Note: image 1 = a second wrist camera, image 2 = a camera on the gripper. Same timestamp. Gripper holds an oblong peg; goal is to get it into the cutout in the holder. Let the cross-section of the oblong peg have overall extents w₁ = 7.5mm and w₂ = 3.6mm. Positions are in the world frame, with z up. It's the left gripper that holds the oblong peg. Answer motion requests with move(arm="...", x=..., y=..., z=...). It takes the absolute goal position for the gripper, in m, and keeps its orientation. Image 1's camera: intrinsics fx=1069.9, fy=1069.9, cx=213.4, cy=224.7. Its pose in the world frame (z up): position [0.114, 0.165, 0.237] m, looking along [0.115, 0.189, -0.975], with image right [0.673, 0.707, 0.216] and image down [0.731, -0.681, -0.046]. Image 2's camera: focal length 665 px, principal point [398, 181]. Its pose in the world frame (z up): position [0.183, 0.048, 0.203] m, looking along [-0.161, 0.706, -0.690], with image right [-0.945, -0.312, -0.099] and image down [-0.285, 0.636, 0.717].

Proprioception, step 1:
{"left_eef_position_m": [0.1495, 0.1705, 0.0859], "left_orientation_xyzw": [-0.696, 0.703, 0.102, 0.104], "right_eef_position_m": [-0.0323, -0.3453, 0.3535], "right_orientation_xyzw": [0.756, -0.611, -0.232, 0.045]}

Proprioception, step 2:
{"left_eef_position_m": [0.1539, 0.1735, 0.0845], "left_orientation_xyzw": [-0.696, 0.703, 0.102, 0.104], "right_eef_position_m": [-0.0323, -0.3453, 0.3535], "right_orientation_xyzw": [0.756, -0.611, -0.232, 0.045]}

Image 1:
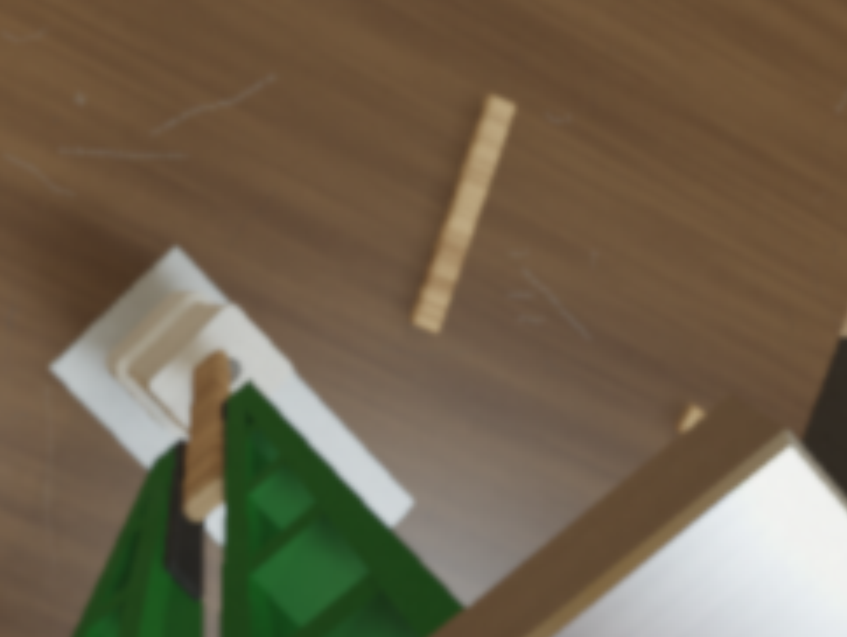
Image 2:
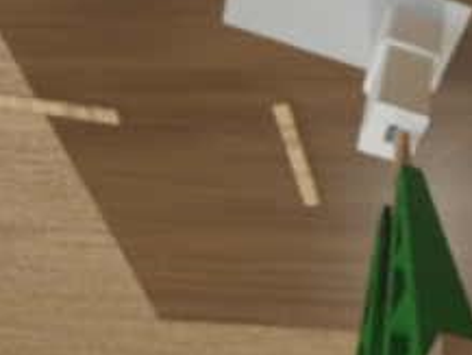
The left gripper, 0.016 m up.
move(arm="left", x=0.1539, y=0.1735, z=0.1005)
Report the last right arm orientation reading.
[0.756, -0.611, -0.232, 0.045]
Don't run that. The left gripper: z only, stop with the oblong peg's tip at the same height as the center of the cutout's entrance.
move(arm="left", x=0.1539, y=0.1735, z=0.0834)
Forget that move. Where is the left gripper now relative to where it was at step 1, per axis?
[0.0044, 0.0030, -0.0014]
